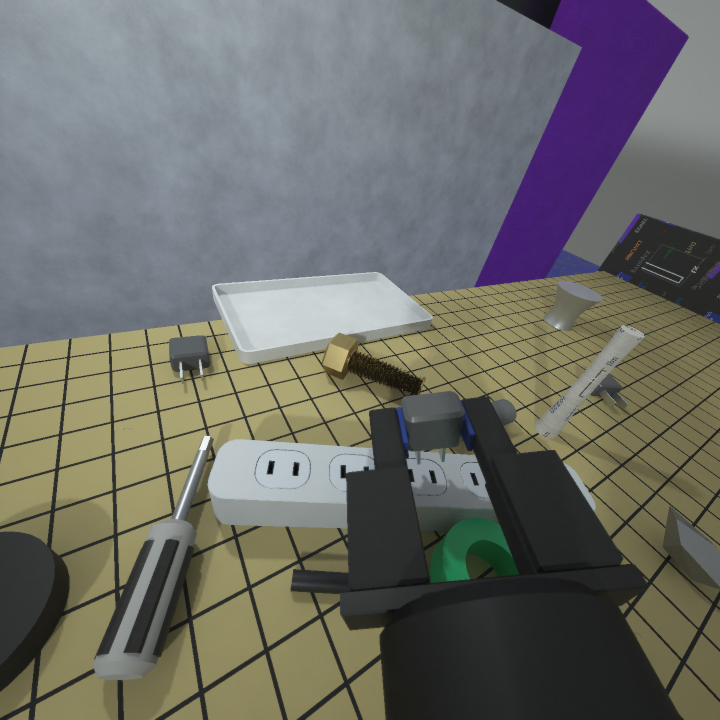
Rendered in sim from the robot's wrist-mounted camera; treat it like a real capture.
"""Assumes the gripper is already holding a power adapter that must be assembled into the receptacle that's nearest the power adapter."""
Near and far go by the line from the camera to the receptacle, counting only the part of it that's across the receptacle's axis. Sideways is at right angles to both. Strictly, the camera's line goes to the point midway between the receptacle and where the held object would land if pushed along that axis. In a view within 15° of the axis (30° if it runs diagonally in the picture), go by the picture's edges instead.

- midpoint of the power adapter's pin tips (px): (429, 458)
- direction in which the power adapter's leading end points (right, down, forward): [0.12, 0.76, 0.64]
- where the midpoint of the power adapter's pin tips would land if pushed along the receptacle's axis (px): (422, 471)

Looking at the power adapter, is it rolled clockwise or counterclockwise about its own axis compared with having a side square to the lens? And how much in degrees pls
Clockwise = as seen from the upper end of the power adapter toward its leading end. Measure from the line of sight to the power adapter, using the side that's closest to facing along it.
counterclockwise, 15 degrees

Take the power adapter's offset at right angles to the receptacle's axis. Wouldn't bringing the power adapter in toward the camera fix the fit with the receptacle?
Yes

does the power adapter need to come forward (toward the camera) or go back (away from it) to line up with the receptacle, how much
forward, 3 mm
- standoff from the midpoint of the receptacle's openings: 12 mm
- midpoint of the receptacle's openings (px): (422, 476)
